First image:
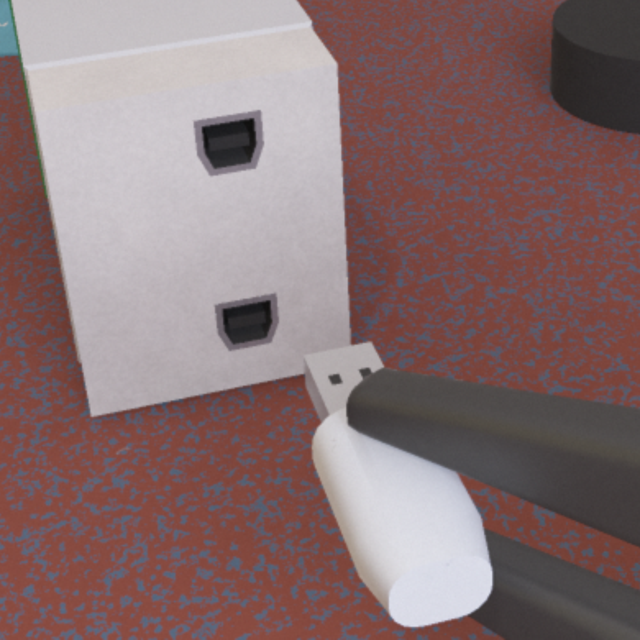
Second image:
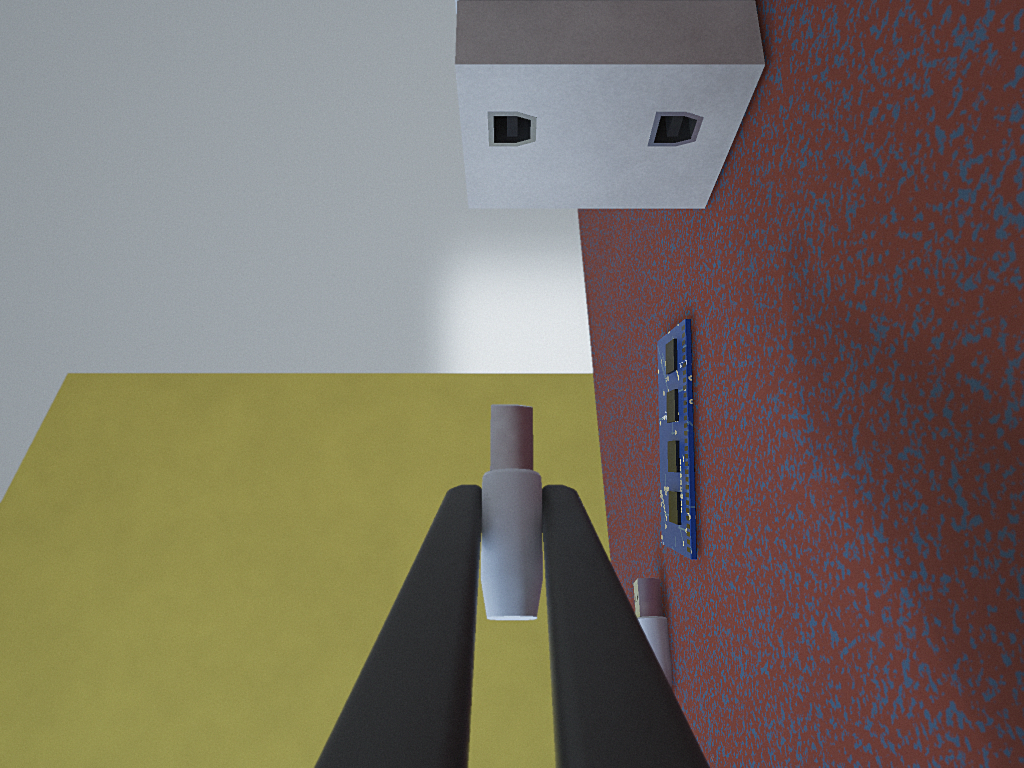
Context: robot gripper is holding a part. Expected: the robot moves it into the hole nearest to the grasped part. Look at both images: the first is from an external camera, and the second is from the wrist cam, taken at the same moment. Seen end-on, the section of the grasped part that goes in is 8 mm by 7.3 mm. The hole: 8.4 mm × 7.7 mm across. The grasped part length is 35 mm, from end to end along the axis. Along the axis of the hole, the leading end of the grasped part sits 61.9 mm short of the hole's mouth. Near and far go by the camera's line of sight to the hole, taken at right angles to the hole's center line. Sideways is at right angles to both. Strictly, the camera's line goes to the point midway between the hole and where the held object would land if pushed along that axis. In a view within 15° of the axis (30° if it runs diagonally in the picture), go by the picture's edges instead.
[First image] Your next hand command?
It's lined up and straight, so push it straight in.

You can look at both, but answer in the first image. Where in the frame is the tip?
[338, 372]

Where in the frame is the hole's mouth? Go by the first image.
[230, 144]

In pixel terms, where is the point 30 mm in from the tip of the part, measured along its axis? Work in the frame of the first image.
[422, 552]

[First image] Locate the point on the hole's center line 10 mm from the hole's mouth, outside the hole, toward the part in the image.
[243, 172]

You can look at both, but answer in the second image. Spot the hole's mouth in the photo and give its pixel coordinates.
[512, 129]

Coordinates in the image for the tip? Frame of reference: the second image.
[511, 411]

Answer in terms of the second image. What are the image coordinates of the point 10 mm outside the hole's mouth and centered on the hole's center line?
[512, 169]

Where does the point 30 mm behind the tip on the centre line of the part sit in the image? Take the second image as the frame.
[511, 584]

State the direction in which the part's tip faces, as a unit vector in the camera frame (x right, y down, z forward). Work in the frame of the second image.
[0.00, -0.93, 0.36]

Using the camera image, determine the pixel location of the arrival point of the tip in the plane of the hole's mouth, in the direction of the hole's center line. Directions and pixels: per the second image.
[511, 129]

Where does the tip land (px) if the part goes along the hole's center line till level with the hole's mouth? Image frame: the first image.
[230, 143]

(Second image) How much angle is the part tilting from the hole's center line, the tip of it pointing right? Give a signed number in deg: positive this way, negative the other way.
0
